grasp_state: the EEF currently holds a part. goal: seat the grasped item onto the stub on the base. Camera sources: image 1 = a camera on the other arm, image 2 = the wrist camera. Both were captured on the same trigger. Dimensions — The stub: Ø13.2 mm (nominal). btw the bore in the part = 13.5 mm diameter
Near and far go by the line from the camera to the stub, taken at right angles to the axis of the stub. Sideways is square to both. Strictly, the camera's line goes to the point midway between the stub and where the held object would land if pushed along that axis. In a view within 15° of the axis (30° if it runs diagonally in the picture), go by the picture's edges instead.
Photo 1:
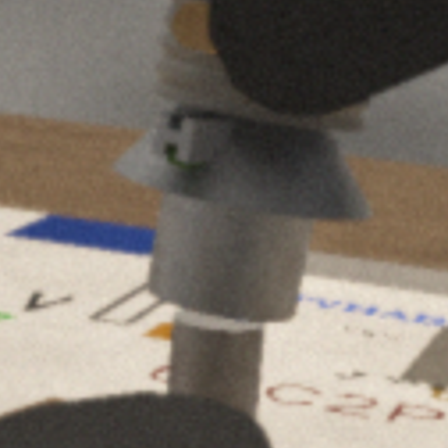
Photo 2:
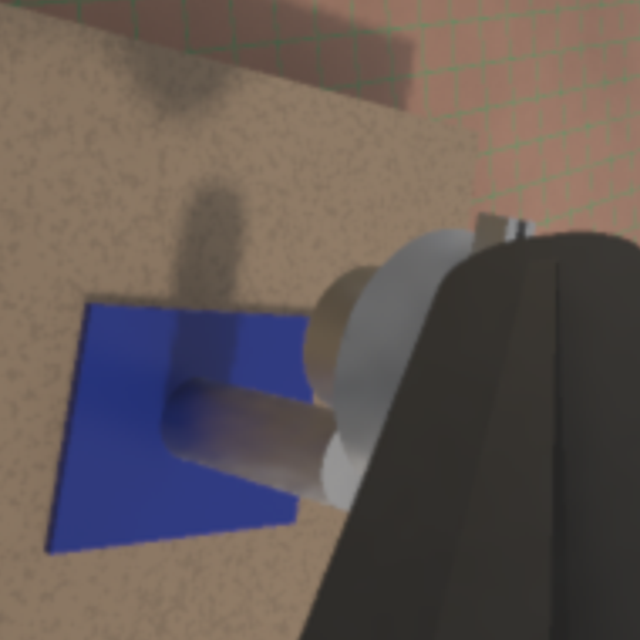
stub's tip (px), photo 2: (355, 463)
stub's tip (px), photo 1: (219, 318)
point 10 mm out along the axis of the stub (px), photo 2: (406, 477)
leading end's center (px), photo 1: (220, 302)
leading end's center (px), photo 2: (359, 337)
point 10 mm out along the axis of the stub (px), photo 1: (225, 249)
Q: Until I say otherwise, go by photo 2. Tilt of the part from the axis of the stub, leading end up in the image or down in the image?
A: up
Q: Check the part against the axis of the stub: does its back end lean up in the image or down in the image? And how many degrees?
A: 5° down
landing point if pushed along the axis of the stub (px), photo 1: (215, 357)
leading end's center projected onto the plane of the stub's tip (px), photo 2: (321, 330)
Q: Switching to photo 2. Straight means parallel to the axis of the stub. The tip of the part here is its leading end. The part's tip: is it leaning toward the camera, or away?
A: away
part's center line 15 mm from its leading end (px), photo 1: (241, 190)
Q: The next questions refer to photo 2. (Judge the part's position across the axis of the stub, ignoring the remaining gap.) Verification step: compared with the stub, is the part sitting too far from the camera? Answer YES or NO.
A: NO
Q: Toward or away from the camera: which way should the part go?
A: Away from the camera
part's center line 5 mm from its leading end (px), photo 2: (384, 345)
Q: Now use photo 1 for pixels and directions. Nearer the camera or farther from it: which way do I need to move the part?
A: Farther from it.
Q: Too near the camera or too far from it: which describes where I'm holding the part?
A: Too near the camera.
